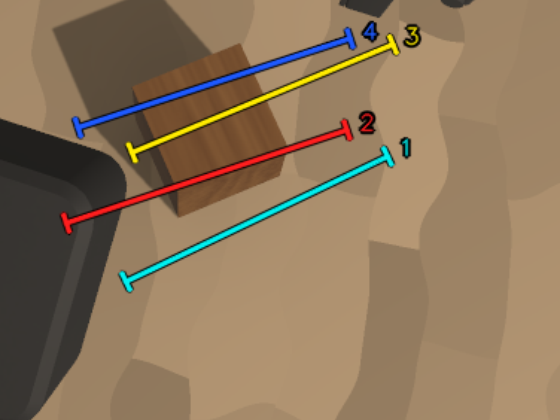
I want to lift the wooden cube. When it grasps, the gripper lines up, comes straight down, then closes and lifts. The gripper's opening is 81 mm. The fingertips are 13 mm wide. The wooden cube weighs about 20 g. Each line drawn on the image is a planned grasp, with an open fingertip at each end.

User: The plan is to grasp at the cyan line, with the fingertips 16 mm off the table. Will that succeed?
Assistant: No
